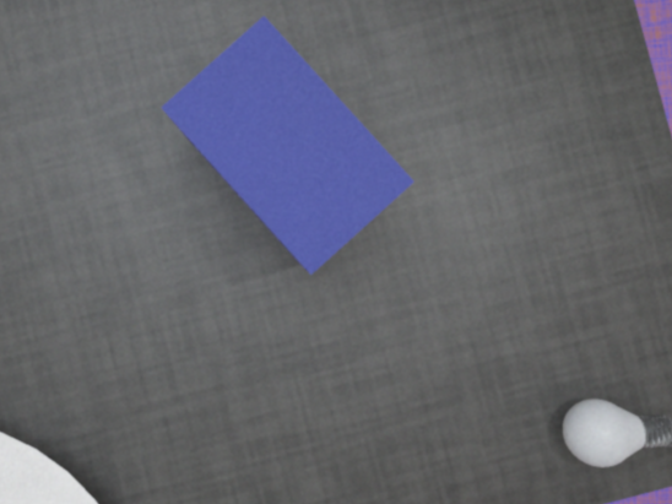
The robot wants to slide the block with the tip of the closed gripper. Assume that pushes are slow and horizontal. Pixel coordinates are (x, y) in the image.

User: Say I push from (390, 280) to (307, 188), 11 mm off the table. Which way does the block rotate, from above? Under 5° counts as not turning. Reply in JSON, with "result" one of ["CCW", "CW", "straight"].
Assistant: {"result": "straight"}
